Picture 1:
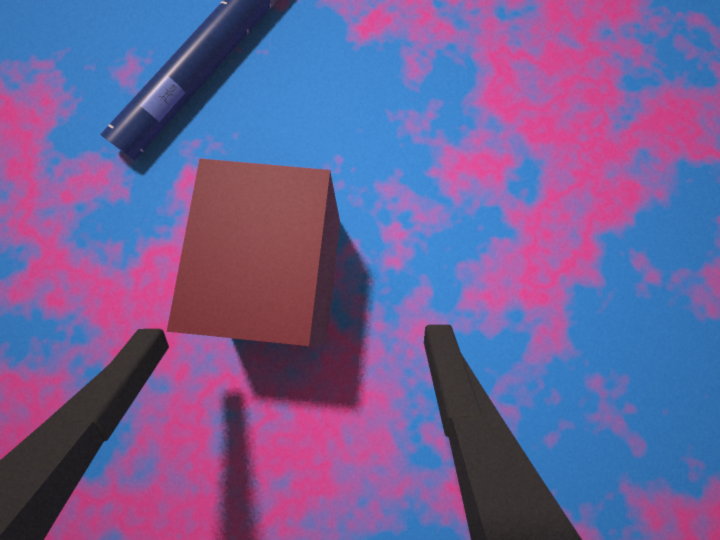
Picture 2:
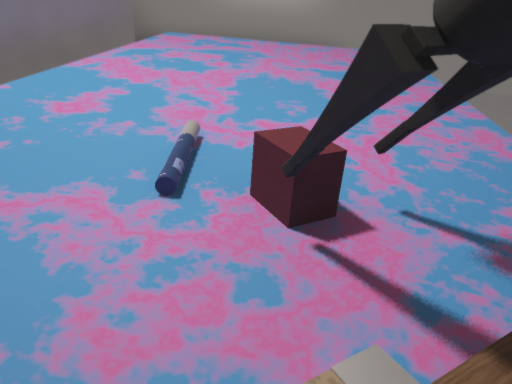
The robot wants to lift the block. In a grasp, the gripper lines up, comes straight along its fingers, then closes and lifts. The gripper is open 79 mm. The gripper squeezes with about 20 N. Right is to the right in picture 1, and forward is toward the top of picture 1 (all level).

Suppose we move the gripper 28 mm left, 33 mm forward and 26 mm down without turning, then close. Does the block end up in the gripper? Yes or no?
Yes
